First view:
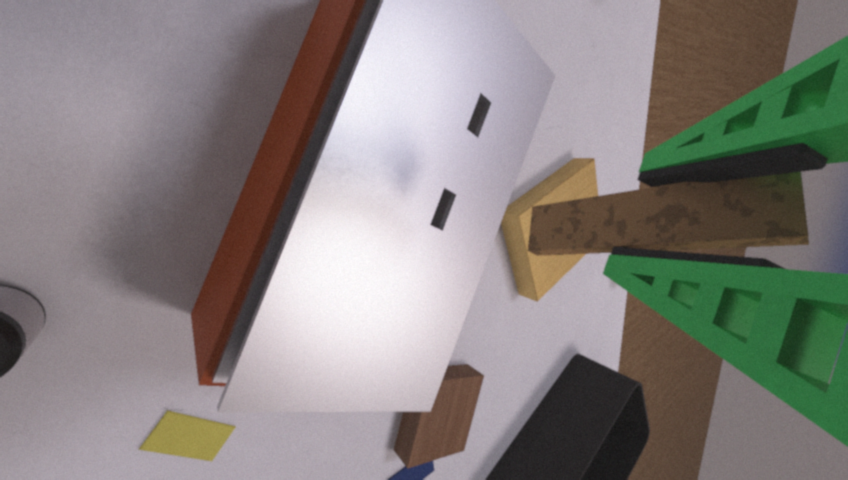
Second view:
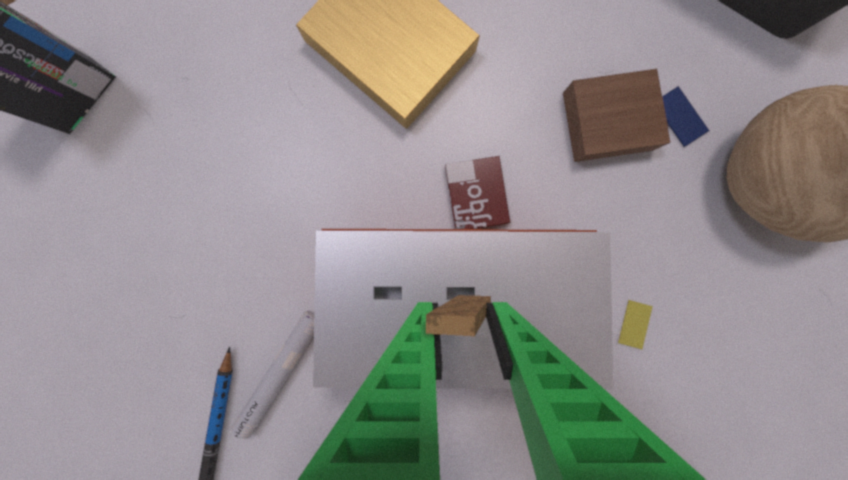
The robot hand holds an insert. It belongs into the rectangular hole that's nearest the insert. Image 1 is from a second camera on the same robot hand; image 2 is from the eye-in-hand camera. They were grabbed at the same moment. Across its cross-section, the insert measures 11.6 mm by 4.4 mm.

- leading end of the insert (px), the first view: (534, 231)
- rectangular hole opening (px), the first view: (443, 209)
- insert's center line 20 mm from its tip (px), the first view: (622, 222)
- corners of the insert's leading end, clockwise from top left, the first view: (532, 206), (541, 212), (537, 255), (527, 250)
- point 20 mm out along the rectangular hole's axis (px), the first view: (487, 217)
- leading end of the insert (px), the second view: (474, 301)
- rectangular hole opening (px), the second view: (460, 293)
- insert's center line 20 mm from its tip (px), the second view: (466, 309)
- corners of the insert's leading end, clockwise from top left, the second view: (458, 295), (490, 296), (490, 308), (458, 307)
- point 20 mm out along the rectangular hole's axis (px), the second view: (466, 298)
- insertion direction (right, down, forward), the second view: [0.00, 0.05, 1.00]
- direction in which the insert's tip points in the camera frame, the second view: [0.27, 0.05, 0.96]
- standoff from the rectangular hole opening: 36 mm
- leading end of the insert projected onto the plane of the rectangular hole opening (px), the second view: (463, 291)
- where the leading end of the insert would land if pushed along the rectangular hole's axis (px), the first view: (444, 213)
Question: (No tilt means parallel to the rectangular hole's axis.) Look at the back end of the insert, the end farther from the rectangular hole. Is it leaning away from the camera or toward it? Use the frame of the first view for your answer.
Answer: Away
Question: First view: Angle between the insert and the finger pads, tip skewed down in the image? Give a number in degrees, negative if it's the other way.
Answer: +16
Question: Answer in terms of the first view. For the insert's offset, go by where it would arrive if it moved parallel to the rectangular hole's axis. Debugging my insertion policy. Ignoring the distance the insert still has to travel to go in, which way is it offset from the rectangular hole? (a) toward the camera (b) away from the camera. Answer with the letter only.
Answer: b
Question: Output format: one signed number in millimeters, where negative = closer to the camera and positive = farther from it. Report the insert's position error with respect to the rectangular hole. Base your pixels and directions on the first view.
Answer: 1
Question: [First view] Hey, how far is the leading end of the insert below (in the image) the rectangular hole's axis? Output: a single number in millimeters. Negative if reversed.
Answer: +1
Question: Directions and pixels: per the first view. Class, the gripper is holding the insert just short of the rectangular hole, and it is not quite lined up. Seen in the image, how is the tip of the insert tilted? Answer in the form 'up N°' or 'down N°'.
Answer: down 15°
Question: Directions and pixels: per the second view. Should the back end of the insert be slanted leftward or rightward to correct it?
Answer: It should be slanted rightward.
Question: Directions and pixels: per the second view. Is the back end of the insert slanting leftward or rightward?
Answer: It slants leftward.
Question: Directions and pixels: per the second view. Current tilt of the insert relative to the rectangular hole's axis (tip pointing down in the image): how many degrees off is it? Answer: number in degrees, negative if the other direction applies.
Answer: +1
